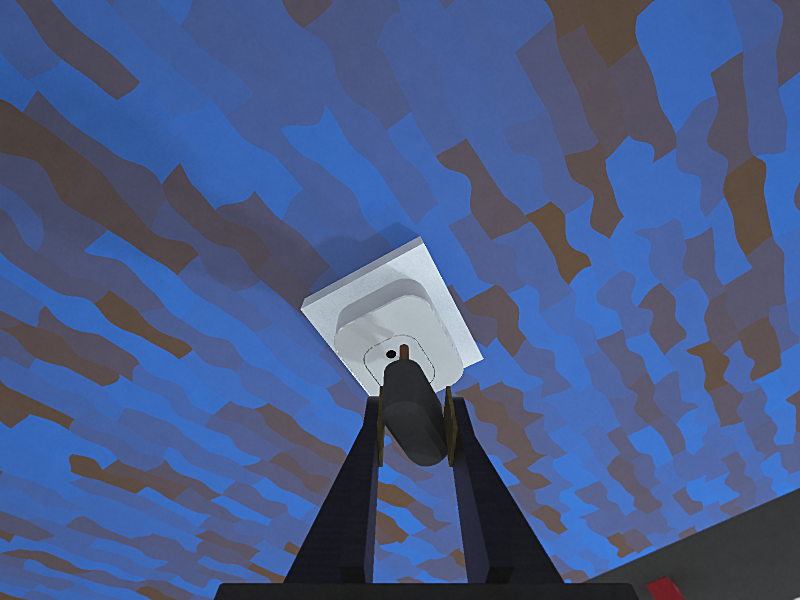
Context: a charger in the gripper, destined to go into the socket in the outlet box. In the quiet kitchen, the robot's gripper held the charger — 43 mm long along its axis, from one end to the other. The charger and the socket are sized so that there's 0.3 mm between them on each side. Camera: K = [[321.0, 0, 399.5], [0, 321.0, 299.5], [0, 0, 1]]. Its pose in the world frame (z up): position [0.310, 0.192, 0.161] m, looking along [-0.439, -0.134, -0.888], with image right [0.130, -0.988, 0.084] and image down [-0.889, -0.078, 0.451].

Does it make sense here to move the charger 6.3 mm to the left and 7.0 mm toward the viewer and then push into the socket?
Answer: No. That move goes the wrong way. Tilt the charger's back end 5° to the right, pivoting on its leading end. Roll it 3° anticlockwise, as seen from its back end. Move the charger 6.3 mm to the left and 7.0 mm away from the viewer. Then push it straight in.
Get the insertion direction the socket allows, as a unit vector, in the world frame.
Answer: [0.00, 0.00, -1.00]
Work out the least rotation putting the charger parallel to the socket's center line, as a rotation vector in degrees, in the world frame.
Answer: [4, 3, 0]
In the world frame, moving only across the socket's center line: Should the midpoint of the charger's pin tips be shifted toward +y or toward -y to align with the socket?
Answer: +y
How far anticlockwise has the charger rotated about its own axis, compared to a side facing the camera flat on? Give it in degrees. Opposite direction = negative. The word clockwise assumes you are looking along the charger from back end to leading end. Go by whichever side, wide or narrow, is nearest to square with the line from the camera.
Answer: +22
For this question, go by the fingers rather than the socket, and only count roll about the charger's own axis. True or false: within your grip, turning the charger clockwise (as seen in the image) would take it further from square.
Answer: False
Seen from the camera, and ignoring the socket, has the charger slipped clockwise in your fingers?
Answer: No
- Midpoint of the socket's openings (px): (400, 367)
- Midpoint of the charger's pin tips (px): (412, 361)
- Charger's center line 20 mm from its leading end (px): (413, 392)
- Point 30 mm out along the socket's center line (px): (406, 412)
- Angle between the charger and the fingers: 0°
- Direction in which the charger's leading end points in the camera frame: [0.00, -0.49, 0.87]
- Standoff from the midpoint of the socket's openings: 5.8 mm
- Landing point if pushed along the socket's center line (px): (410, 354)
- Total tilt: 6°
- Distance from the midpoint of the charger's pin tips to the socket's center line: 9.4 mm
